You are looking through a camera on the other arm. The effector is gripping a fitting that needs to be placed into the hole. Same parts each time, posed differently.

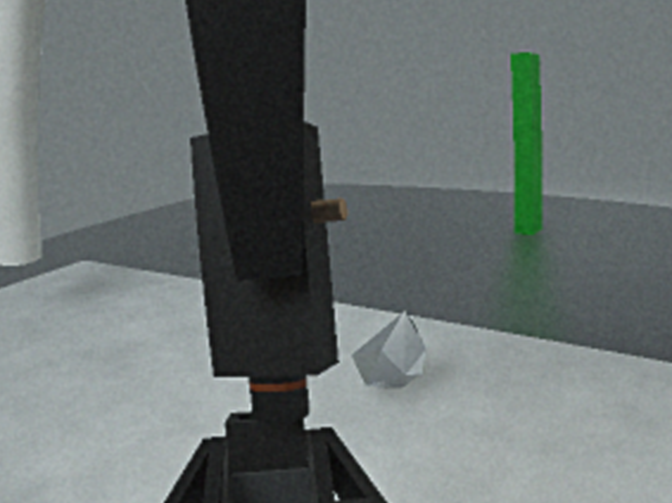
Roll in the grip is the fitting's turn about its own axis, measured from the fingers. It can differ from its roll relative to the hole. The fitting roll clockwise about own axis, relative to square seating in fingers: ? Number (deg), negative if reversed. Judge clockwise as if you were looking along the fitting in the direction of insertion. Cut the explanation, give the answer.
23.9

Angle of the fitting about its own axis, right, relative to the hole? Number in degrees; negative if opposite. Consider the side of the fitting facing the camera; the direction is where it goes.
-23.9

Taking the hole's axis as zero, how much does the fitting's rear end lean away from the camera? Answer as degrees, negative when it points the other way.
-4.5
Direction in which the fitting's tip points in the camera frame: [0.09, 0.99, 0.13]

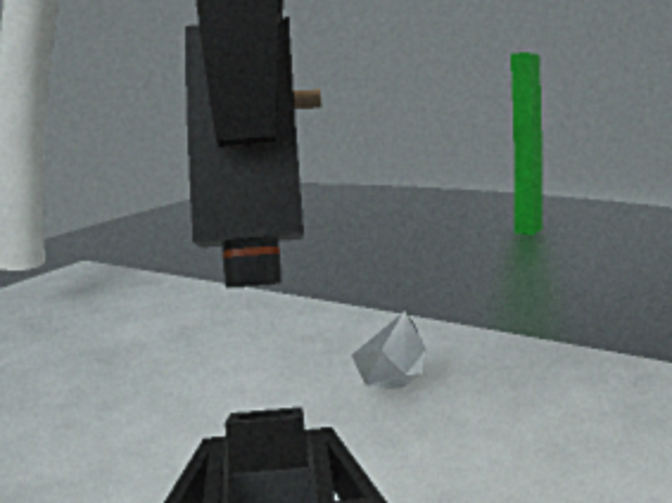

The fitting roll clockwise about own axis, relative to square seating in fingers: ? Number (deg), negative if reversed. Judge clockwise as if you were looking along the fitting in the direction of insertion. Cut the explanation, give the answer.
0.0

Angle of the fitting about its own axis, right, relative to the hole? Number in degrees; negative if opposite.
0.0

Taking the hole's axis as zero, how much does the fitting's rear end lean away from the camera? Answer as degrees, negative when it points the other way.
0.0
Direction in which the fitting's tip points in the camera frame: [0.08, 1.00, 0.05]

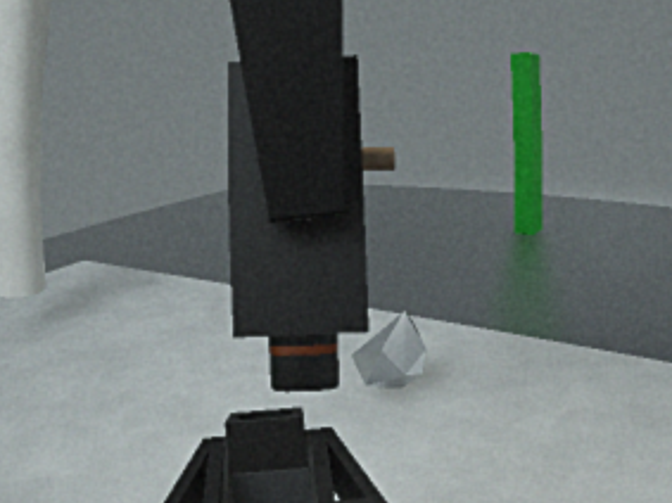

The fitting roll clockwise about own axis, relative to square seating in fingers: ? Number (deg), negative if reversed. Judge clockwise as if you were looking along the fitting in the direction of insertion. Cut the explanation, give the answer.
4.6

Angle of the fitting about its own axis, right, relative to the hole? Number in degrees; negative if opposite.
-4.6

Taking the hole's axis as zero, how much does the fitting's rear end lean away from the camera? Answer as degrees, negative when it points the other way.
0.1
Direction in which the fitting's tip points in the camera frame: [0.04, 1.00, 0.04]

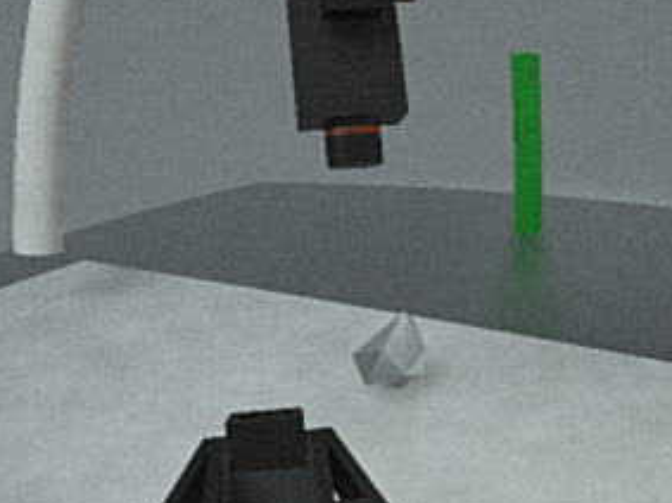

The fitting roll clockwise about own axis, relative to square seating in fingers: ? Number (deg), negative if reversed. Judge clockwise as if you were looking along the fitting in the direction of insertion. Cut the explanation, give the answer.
-0.9

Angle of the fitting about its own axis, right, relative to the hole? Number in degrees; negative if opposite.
1.0

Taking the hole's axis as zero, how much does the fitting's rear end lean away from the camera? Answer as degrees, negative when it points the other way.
-3.1
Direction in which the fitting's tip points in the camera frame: [0.10, 0.99, 0.11]

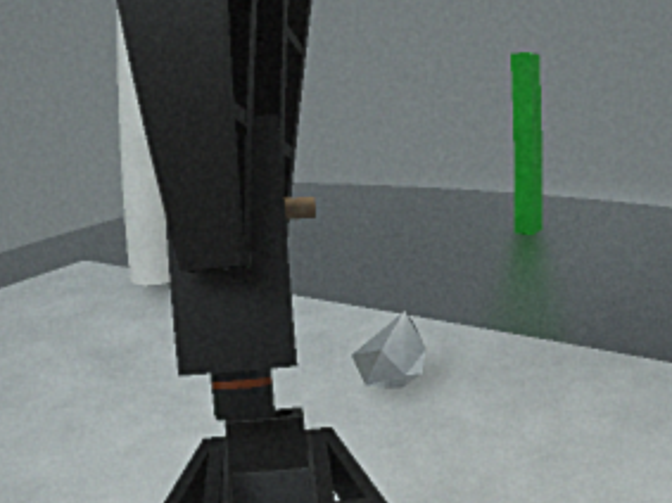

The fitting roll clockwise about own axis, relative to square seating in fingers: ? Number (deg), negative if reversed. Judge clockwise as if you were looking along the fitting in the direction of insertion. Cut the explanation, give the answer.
-15.6

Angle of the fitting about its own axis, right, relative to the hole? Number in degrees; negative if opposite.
-0.2

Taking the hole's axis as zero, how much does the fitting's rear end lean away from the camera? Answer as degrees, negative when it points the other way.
0.0
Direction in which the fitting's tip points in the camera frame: [0.08, 1.00, 0.05]

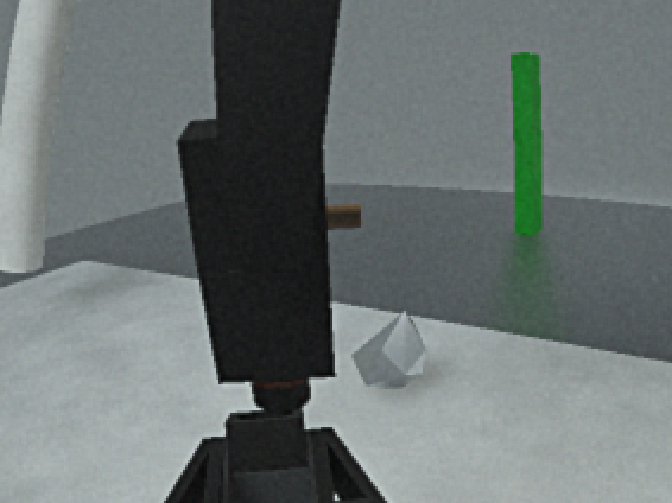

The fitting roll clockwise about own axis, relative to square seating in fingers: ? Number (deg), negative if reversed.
3.9

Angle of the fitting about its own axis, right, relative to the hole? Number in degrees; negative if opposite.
-3.7

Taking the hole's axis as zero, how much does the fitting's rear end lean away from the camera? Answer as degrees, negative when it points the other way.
-31.3
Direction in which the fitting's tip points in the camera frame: [0.03, 0.83, 0.56]

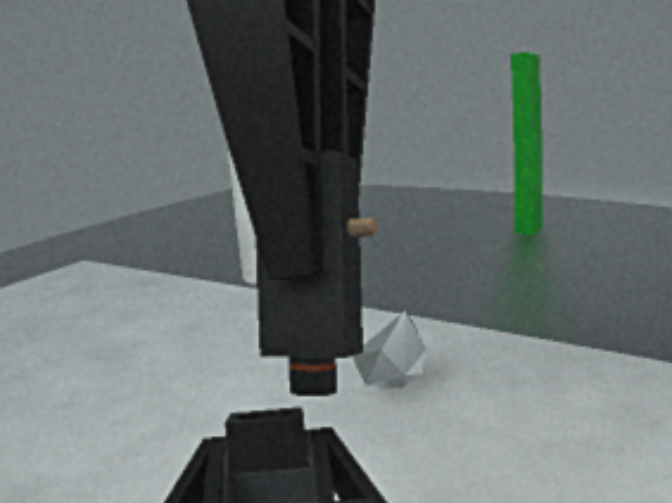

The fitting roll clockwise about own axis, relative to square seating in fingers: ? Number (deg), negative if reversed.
0.0

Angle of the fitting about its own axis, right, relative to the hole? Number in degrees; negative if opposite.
-26.7

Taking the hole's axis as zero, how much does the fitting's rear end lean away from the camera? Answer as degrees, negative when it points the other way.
-1.6
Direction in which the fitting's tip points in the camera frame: [0.03, 1.00, 0.07]

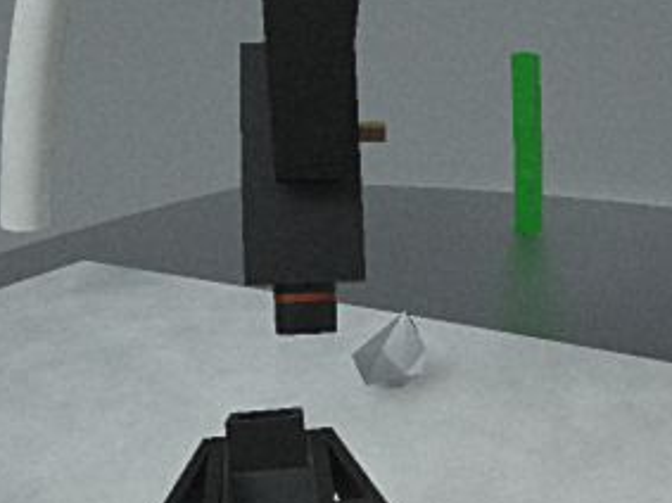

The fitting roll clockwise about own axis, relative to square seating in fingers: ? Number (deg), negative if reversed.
0.0

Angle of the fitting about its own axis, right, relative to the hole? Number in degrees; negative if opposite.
0.2

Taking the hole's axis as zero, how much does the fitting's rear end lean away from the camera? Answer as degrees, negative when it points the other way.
0.4
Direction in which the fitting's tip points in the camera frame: [0.04, 1.00, 0.04]
